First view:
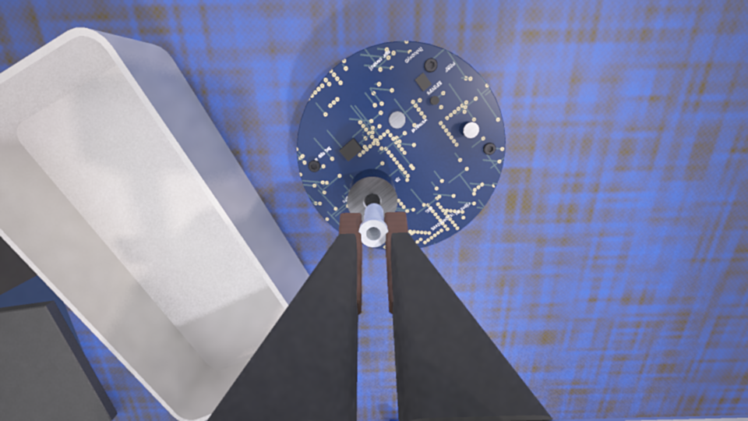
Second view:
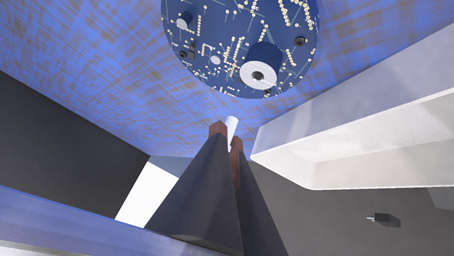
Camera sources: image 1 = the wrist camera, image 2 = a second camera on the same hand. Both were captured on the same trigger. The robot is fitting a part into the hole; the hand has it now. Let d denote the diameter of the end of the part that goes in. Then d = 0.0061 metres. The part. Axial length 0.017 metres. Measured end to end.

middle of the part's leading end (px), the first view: (374, 212)
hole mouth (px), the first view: (372, 201)
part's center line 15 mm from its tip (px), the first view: (373, 230)
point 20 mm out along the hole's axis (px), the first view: (372, 218)
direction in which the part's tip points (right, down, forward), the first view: [0.01, -0.35, 0.94]
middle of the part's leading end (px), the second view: (232, 119)
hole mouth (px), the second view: (257, 76)
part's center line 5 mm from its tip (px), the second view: (229, 127)
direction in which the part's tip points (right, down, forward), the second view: [0.31, -0.84, 0.44]
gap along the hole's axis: 29.7 mm
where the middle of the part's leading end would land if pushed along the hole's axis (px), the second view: (248, 78)
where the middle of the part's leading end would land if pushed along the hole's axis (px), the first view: (373, 188)
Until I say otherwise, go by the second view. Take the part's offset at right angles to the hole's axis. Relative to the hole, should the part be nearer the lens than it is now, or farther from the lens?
Nearer
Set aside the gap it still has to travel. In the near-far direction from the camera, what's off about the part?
It's too far from the camera.
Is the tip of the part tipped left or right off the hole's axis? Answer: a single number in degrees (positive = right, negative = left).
-1
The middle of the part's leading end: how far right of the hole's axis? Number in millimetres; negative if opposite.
-4.3
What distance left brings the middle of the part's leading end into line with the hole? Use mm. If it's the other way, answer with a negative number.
-4.3
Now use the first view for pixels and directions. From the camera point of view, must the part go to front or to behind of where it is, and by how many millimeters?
To behind, 5.8 mm
